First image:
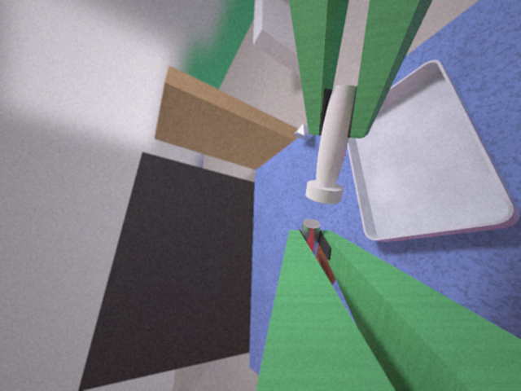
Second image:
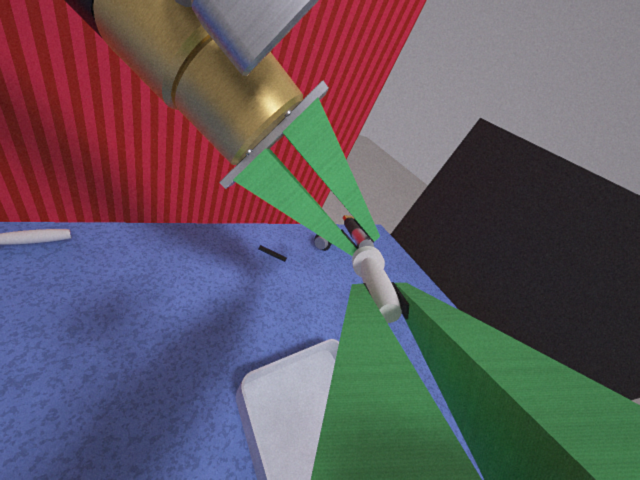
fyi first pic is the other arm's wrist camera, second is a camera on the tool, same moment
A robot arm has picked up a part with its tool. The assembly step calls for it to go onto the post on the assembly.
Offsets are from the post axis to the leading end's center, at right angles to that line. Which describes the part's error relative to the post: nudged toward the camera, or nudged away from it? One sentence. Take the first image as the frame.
It's nudged away from the camera.
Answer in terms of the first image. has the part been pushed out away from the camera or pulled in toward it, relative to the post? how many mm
pushed out away from the camera, 3 mm
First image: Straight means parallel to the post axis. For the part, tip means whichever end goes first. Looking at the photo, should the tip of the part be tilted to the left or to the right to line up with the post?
To the right.
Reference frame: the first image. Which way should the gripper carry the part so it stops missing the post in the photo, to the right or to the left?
It should carry it to the left.
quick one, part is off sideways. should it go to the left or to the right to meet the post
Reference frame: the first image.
to the left
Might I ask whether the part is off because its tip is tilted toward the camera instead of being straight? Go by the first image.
Yes
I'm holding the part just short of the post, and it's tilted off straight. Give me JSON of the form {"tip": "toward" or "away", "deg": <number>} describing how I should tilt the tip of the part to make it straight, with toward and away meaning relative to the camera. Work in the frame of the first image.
{"tip": "away", "deg": 4}
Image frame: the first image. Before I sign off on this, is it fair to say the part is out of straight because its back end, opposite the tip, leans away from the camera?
Yes
